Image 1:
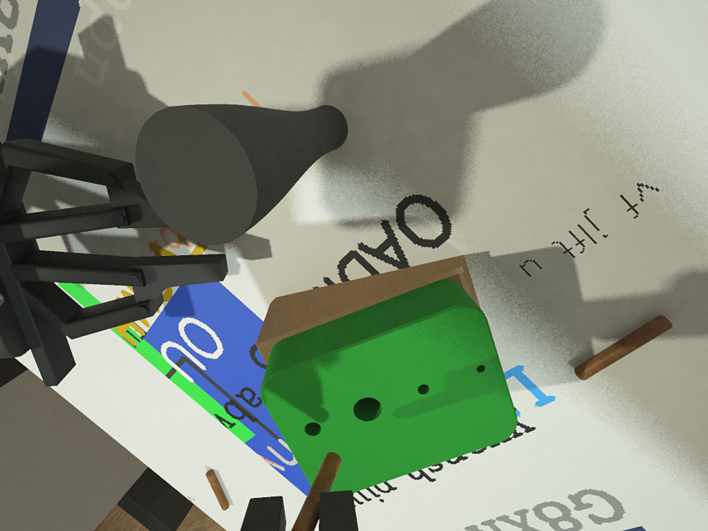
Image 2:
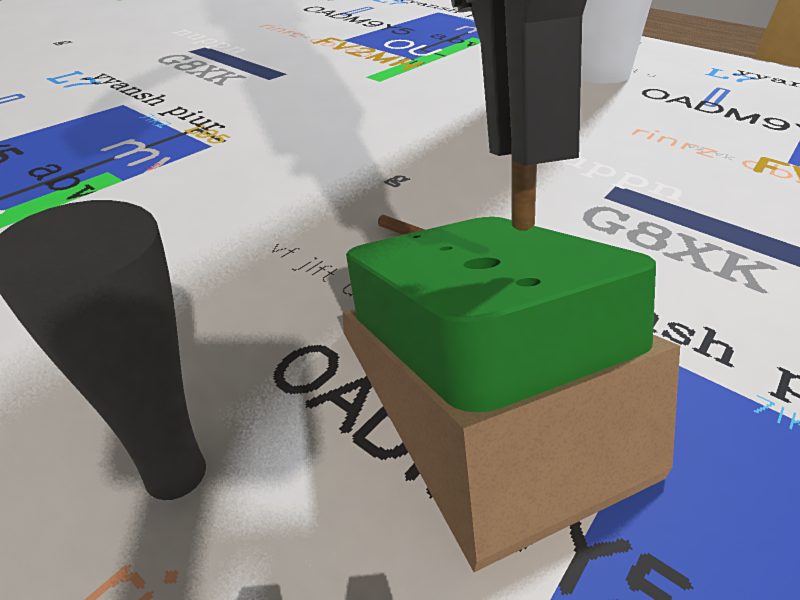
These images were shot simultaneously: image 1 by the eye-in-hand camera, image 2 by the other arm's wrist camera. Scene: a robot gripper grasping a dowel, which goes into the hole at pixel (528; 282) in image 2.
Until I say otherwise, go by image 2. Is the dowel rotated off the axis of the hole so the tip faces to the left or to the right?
left
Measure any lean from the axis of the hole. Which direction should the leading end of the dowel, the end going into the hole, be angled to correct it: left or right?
right
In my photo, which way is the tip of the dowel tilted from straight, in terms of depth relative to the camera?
Away from the camera
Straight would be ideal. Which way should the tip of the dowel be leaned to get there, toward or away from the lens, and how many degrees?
Toward the lens, 19°
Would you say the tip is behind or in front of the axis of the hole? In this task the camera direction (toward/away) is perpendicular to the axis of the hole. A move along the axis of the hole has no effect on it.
behind
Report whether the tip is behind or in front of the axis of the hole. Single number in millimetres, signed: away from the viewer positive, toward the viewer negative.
7.3
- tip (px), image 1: (334, 457)
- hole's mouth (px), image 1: (312, 429)
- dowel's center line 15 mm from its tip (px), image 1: (317, 496)
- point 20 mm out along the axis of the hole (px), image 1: (309, 477)
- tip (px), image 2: (523, 226)
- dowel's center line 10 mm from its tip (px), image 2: (523, 188)
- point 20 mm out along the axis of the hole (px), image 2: (524, 197)
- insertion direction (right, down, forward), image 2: [0.13, 0.93, 0.35]
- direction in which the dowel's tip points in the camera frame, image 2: [0.13, 0.76, 0.64]
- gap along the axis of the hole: 11.7 mm
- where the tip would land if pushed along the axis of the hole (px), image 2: (525, 272)
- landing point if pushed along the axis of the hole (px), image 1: (334, 431)
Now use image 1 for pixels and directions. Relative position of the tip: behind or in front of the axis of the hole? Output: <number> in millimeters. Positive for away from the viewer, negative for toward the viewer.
0.9
